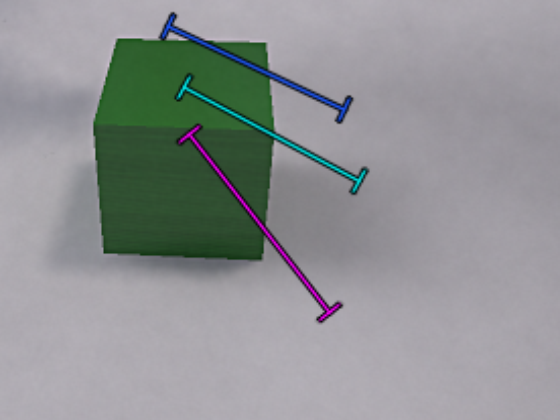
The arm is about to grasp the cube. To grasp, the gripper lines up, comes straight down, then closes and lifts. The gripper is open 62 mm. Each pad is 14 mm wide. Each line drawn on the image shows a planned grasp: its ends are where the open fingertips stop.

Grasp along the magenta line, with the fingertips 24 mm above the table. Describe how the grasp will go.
A finger hits the cube on the way in.
